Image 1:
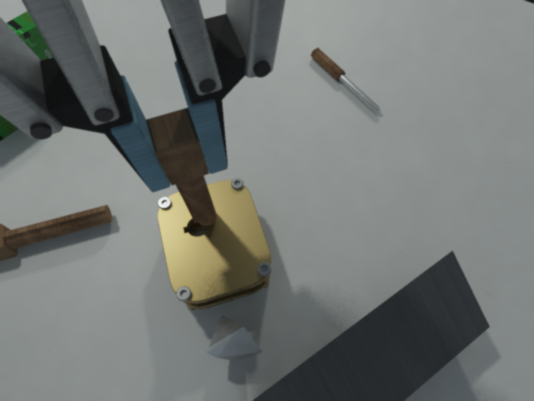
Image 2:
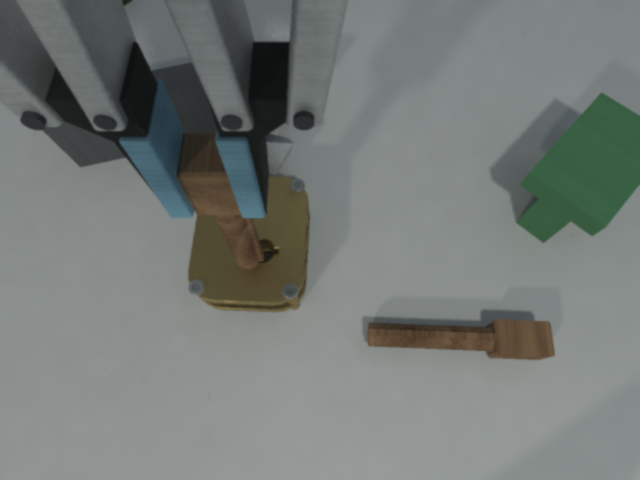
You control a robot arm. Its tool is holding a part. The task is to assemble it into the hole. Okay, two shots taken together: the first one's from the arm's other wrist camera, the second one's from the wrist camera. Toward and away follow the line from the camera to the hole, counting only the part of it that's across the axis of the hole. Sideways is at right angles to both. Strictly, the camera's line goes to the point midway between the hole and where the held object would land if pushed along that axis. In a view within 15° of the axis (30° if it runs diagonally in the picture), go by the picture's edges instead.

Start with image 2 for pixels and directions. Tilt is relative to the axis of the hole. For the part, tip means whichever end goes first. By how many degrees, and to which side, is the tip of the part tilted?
3° to the left

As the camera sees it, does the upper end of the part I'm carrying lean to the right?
Yes

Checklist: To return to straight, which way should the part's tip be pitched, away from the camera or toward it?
The tip should be pitched 2° away from the camera.

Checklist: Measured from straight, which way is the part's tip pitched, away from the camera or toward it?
The tip is pitched 2° toward the camera.

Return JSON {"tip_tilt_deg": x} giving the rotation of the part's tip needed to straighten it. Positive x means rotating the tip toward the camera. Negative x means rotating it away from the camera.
{"tip_tilt_deg": -2}

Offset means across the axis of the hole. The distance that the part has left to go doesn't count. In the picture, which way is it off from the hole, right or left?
left
